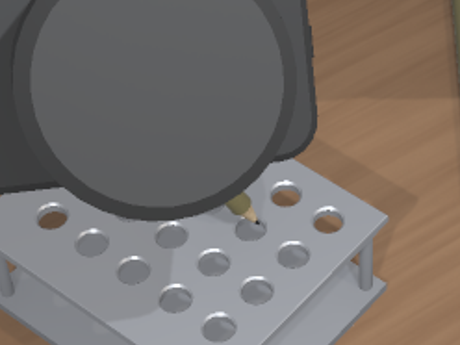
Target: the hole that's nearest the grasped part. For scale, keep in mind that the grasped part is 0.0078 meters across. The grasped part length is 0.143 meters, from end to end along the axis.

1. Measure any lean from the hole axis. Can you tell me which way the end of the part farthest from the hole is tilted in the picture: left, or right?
Left
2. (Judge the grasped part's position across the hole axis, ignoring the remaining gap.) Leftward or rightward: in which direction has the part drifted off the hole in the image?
Rightward
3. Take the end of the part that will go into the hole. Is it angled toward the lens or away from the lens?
Away from the lens
